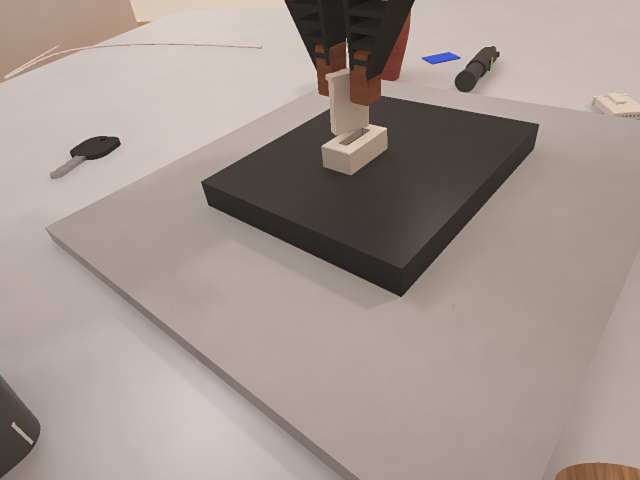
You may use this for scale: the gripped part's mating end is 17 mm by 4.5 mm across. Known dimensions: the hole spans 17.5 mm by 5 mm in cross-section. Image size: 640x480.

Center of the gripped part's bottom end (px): (350, 128)
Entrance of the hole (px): (354, 136)
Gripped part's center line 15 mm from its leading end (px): (349, 95)
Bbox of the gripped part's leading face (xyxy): [330, 122, 369, 135]
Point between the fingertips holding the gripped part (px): (348, 96)
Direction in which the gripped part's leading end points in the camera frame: [0.07, 0.77, 0.64]
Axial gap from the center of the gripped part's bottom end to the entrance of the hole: 1.1 mm
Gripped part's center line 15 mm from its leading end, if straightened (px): (348, 95)
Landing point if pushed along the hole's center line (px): (350, 131)

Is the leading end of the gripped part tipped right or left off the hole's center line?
Left

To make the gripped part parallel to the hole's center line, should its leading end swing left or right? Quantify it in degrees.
2 degrees right

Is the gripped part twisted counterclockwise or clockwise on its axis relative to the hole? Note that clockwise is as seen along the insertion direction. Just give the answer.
Clockwise

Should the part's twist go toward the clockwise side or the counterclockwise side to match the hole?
counterclockwise

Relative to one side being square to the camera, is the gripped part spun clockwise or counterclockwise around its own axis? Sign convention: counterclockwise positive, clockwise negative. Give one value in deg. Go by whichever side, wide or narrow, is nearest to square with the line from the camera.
29

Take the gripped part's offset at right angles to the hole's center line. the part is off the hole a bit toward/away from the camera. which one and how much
away, 5.6 mm

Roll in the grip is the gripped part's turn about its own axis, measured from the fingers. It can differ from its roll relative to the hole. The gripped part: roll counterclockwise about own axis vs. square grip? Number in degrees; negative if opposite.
-23
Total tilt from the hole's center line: 2 degrees
